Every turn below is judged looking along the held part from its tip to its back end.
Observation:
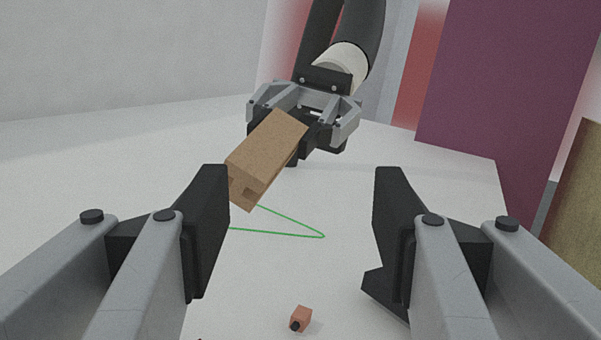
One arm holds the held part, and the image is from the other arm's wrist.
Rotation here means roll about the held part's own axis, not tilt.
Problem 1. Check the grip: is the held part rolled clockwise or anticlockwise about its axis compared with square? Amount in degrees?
20° clockwise

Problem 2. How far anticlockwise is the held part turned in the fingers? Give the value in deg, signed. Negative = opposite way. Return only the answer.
-20
